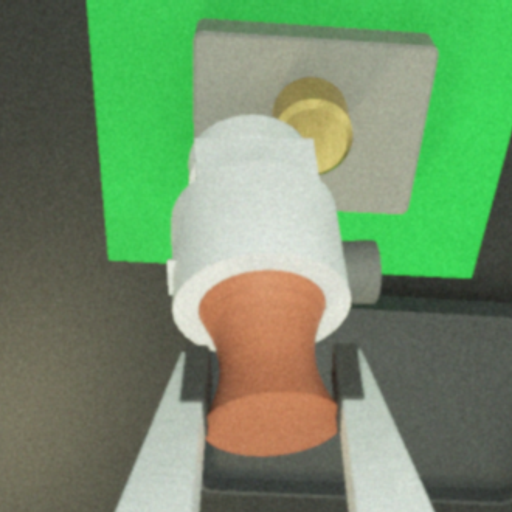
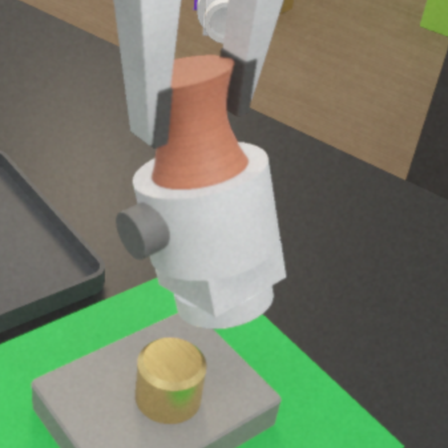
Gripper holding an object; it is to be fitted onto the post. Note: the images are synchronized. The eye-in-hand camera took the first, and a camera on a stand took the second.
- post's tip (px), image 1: (313, 141)
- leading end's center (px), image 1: (248, 161)
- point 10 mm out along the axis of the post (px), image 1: (314, 155)
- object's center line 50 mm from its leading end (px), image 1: (262, 306)
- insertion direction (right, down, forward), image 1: [-0.01, -0.64, 0.77]
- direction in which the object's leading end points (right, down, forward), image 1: [-0.08, -0.86, 0.51]
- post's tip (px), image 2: (172, 359)
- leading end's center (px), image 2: (224, 301)
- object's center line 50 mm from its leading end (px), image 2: (200, 171)
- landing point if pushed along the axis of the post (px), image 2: (218, 341)
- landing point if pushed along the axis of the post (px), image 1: (249, 132)

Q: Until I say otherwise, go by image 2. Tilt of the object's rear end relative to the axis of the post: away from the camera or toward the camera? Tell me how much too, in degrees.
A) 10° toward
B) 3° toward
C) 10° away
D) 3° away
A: C

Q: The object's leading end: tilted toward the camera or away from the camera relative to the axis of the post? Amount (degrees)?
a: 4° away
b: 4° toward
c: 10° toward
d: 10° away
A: c

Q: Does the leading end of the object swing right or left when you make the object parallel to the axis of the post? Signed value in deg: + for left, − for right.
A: 17

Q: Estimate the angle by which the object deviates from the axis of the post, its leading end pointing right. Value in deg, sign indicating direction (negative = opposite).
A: 17

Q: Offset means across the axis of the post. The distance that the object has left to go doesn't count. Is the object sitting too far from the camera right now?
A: Yes

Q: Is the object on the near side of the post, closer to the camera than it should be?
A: No

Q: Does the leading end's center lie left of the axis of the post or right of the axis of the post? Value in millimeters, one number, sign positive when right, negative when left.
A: 15.3

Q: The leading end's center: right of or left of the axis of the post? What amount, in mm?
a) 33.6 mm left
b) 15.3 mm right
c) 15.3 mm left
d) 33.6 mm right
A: b
